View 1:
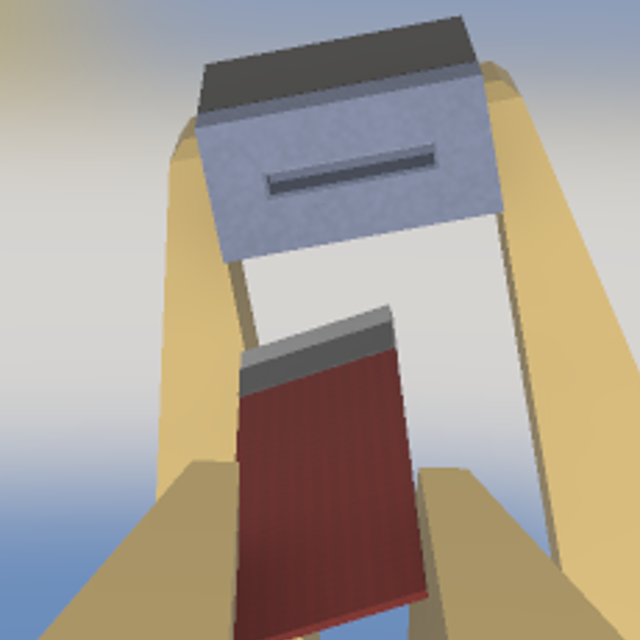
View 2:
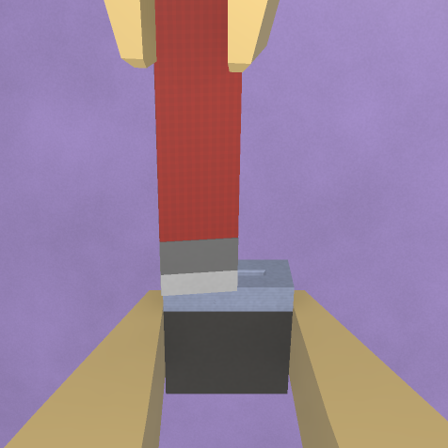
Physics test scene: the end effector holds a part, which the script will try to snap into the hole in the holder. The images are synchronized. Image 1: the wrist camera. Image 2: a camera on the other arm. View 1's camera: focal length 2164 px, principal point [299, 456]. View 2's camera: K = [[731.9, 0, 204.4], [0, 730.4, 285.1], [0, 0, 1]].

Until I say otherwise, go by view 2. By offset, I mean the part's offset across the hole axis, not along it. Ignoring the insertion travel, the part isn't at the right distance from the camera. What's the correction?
Move it farther from the camera.
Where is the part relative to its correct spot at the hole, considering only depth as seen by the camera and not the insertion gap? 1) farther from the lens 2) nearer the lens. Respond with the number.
2
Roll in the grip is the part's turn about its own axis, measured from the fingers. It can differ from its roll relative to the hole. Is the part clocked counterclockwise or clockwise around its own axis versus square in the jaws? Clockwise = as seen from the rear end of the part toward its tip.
Counterclockwise
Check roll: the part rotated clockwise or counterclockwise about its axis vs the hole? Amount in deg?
Counterclockwise, 8°
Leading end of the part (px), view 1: [316, 333]
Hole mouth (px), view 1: [350, 170]
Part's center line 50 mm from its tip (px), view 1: [325, 603]
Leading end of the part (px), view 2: [199, 292]
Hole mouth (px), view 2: [227, 272]
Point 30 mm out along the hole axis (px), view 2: [230, 115]
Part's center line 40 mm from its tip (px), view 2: [198, 51]
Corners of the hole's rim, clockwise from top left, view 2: [190, 270], [264, 270], [264, 275], [190, 275]
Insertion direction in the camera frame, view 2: [0.00, 0.89, 0.46]
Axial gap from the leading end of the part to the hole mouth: 2.6 mm
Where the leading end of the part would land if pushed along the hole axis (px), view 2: [199, 305]
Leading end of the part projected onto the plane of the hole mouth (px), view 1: [316, 323]
